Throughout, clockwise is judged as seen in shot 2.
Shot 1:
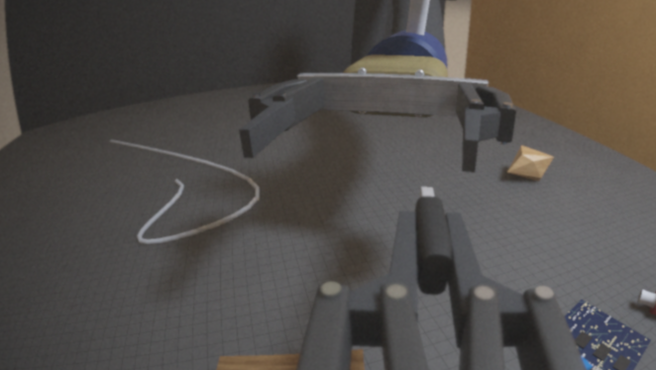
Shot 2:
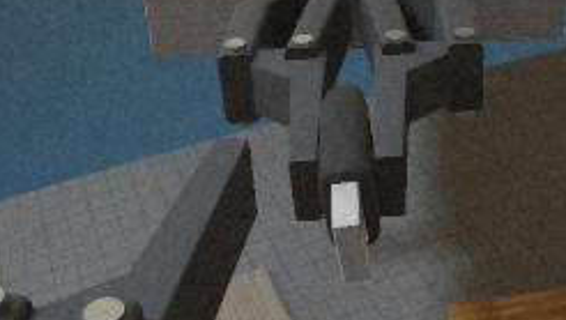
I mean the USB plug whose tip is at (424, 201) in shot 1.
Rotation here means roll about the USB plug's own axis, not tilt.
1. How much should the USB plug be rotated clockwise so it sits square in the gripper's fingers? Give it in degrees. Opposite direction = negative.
+4
